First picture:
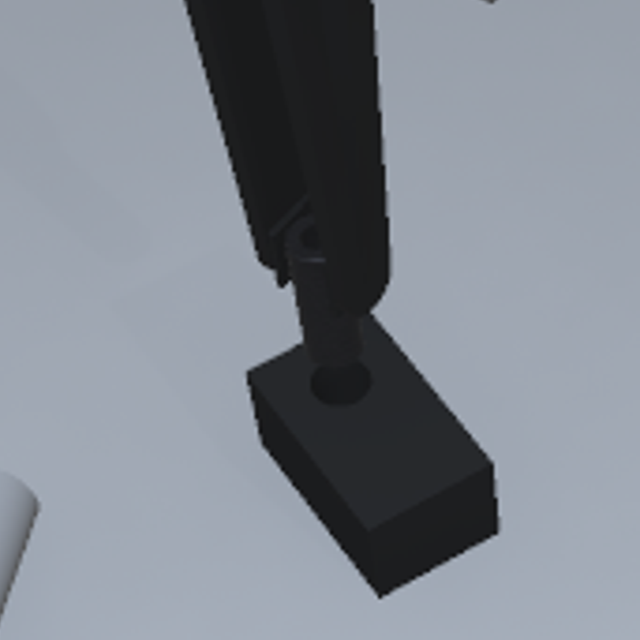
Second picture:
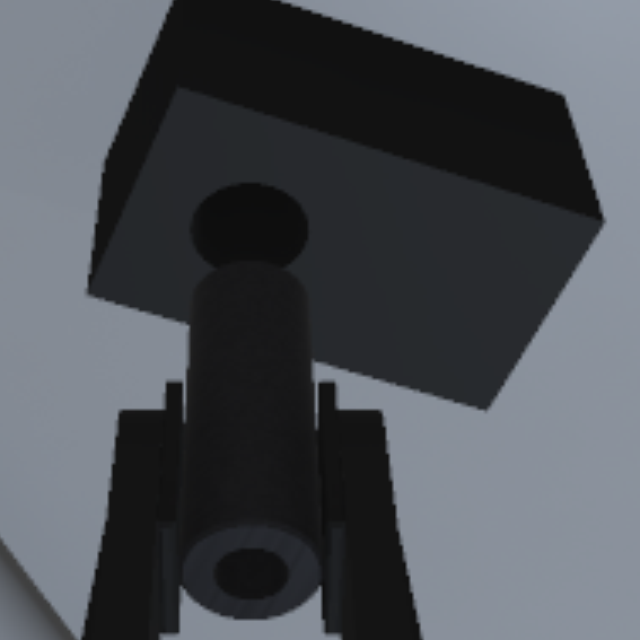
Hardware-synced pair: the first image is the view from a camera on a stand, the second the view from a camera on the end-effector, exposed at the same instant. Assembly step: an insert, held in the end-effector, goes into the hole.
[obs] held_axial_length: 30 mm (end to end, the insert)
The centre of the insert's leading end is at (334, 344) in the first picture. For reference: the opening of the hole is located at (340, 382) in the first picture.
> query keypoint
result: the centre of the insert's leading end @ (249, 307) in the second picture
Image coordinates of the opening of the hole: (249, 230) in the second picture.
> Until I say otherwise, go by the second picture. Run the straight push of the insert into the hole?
Yes. It's lined up and straight, so guide it straight in.
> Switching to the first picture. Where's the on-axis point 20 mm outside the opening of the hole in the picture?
(329, 315)
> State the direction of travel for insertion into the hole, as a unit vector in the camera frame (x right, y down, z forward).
[0.02, 0.46, 0.89]
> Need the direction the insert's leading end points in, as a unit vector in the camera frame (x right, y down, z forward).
[0.02, 0.46, 0.89]
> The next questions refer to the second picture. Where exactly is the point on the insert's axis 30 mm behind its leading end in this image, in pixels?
(251, 571)
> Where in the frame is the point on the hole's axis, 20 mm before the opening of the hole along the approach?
(250, 372)
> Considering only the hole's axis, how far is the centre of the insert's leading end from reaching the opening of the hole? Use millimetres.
11.4 mm
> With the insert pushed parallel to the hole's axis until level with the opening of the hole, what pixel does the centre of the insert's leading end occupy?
(249, 230)
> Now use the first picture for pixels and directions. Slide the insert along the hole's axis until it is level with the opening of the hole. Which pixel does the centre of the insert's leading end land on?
(340, 382)
